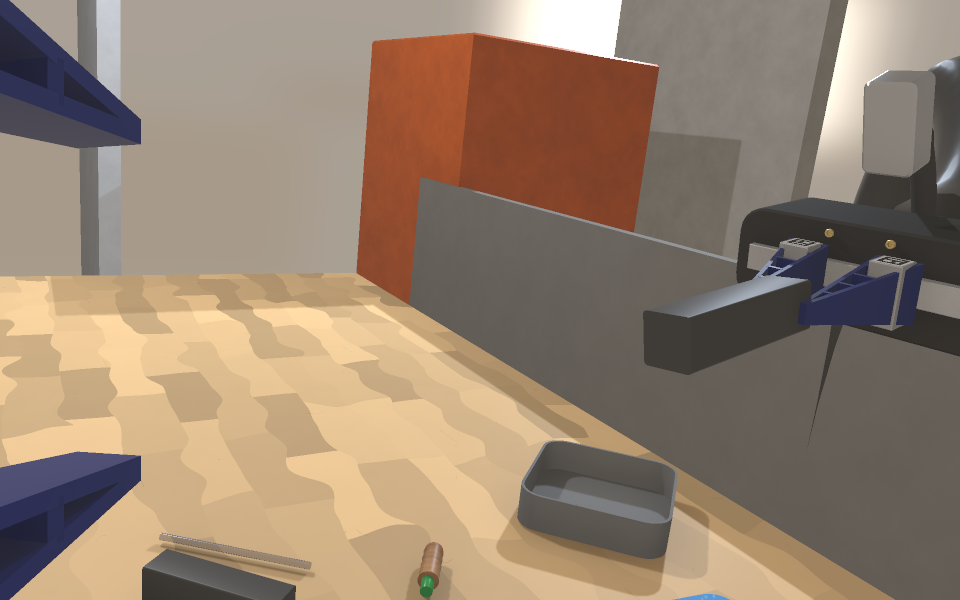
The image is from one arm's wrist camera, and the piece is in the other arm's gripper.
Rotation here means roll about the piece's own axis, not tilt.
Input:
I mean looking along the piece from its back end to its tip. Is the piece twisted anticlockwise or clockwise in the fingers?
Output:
clockwise

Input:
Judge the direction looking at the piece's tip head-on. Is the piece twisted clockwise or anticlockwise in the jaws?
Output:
anticlockwise
